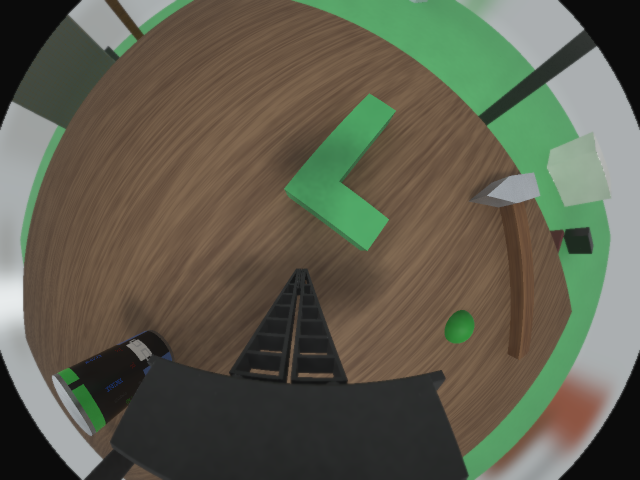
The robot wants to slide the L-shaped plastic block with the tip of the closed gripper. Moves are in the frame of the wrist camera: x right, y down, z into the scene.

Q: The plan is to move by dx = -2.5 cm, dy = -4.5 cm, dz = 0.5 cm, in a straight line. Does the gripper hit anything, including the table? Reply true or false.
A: false

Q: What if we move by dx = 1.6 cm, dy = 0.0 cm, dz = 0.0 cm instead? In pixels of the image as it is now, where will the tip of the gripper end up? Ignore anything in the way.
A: [322, 271]

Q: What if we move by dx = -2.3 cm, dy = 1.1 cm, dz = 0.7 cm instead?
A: [275, 283]

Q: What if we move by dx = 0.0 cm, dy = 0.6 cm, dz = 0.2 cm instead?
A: [302, 279]
